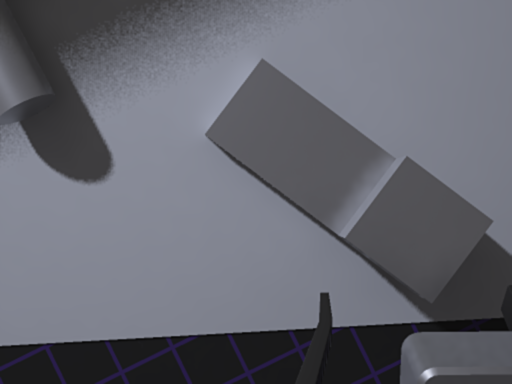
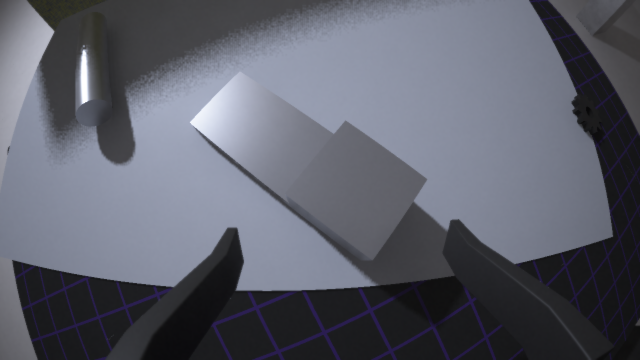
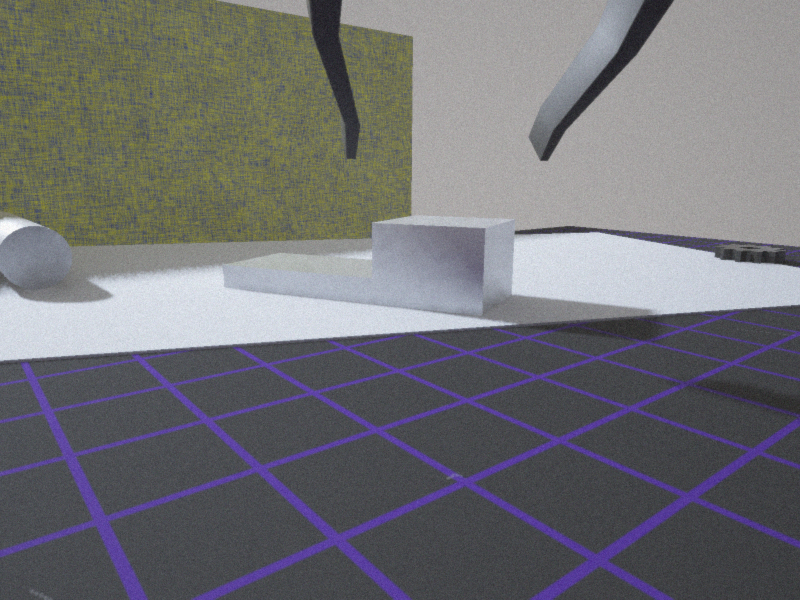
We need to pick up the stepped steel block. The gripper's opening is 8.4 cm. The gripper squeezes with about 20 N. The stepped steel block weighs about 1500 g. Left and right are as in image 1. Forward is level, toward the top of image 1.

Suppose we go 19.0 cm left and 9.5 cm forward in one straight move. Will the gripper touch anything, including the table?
No
